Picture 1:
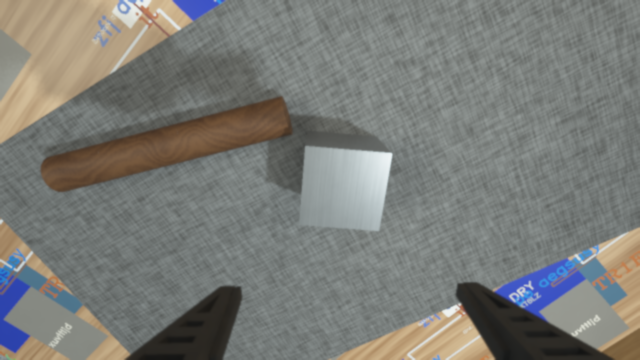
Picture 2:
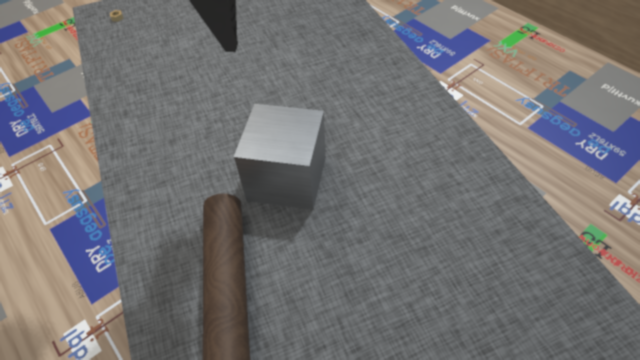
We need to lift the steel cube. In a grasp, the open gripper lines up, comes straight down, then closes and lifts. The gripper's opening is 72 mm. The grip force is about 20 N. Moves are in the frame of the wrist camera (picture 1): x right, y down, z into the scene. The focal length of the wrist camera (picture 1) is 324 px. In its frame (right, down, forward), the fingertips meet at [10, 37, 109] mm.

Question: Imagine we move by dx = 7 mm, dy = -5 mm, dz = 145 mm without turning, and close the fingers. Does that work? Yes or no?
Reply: No
